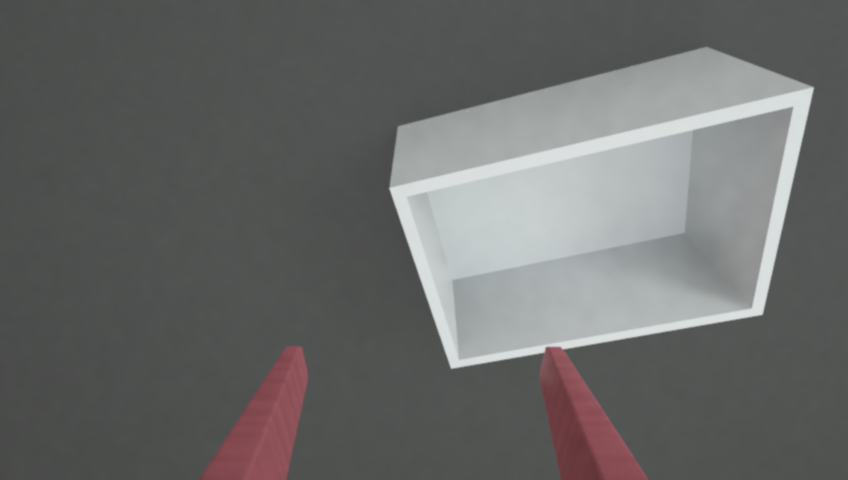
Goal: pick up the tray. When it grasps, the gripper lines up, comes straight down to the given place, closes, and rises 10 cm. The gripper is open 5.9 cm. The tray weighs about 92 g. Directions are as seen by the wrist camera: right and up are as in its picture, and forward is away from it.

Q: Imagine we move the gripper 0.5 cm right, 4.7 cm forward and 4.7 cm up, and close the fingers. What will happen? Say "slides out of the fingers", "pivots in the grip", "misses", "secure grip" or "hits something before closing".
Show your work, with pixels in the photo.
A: Open fingertips: (353, 190) and (520, 191)
Their height above the table: 2.9 cm
Way in: clear.
The fingers overlap it by 2.3 cm from their tips.
Width at the pads: 0.7 cm
Once gripped, the pads press on it head-on.
Weight: about 92 g
Center of mass: (568, 208), 6.1 cm horizontally from the middle of where it's gripped
The pads can hold that.
Answer: secure grip
